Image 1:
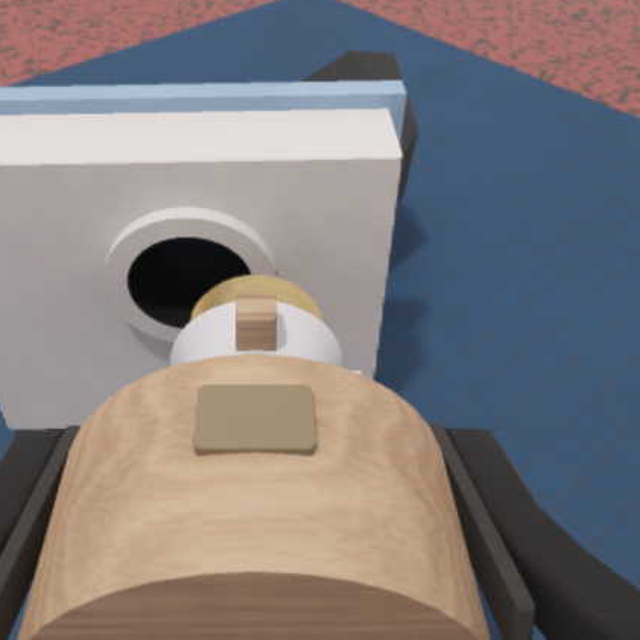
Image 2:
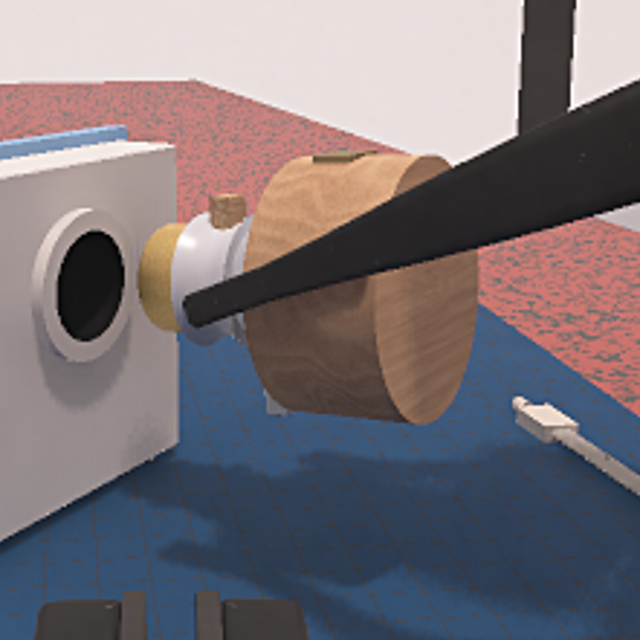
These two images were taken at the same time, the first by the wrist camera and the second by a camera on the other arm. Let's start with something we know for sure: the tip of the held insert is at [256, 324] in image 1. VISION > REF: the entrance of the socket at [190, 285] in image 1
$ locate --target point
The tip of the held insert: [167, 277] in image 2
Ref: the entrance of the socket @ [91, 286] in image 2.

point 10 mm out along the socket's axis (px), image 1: [186, 326]
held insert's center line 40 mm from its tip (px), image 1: [255, 549]
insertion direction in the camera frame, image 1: [-0.01, -0.62, 0.78]
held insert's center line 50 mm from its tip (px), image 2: [396, 287]
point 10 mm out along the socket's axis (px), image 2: [132, 292]
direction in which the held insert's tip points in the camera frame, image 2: [-0.83, -0.03, 0.55]
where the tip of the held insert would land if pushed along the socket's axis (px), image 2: [125, 271]
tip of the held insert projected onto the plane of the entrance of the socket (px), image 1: [256, 282]
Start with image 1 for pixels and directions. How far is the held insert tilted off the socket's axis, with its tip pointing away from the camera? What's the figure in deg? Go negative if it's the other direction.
5
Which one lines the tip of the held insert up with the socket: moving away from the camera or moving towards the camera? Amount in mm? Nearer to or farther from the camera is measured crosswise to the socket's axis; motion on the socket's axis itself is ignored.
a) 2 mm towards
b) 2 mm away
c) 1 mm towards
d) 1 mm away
b
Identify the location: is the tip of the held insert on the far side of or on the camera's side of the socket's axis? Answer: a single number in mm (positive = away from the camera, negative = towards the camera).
-2
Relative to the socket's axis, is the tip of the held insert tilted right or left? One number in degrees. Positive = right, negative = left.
1
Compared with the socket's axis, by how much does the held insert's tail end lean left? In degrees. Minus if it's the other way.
1
